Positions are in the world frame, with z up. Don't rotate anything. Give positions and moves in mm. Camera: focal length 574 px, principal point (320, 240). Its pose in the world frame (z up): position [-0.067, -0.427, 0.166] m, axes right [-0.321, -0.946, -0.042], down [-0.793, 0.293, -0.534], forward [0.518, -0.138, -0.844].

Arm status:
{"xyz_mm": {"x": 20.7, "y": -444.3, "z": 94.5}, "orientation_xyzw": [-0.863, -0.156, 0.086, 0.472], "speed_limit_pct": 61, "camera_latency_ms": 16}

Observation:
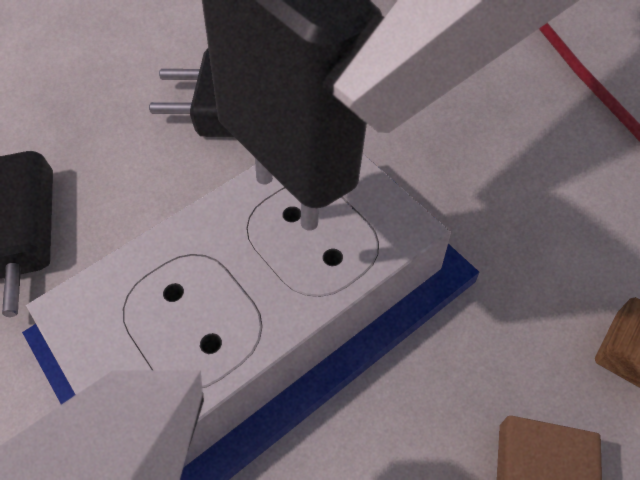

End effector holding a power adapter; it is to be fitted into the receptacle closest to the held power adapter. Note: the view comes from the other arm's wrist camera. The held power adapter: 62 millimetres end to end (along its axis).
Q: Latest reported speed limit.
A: 61%
